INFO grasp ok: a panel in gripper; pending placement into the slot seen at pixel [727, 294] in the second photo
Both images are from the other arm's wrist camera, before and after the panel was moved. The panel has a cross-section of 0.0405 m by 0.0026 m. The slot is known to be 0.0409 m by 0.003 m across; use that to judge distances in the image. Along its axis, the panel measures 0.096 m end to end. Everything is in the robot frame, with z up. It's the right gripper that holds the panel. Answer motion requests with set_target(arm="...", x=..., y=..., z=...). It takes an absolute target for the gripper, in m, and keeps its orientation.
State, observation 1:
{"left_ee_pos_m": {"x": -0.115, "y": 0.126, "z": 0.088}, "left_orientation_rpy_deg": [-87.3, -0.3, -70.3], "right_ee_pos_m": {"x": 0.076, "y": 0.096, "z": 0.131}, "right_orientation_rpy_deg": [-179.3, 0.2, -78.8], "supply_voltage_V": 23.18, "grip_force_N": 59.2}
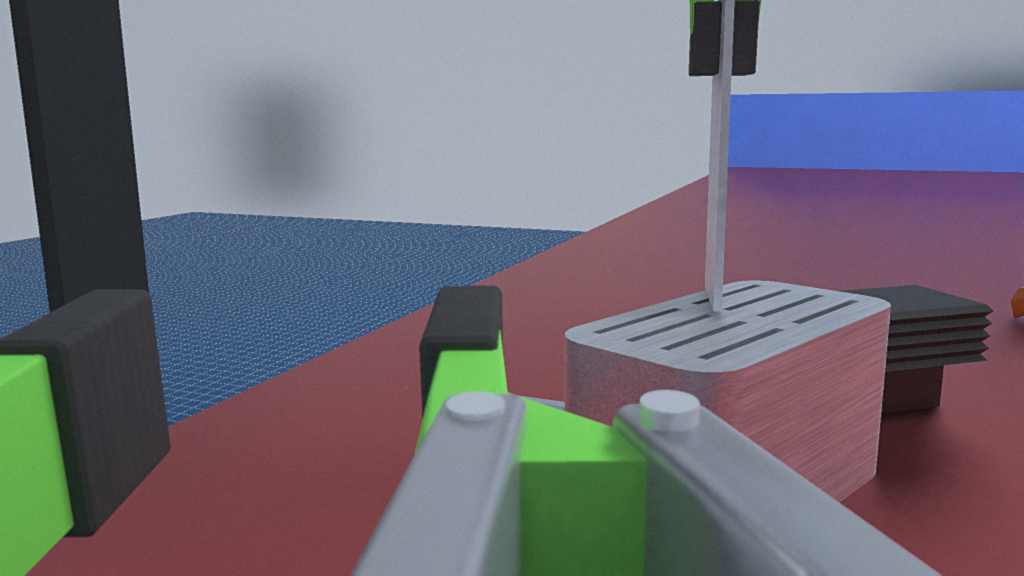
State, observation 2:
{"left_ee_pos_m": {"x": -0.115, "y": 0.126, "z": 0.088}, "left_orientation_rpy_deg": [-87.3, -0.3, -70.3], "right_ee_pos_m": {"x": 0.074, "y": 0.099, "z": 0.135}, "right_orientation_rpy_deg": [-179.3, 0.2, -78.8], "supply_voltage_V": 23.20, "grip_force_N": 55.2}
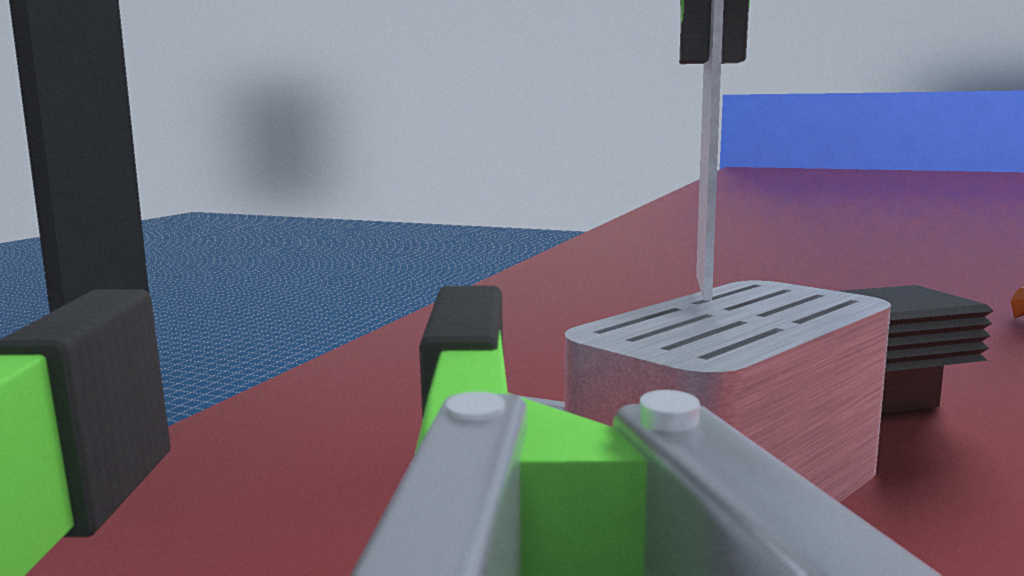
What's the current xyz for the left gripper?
{"x": -0.115, "y": 0.126, "z": 0.088}
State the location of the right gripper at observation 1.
{"x": 0.076, "y": 0.096, "z": 0.131}
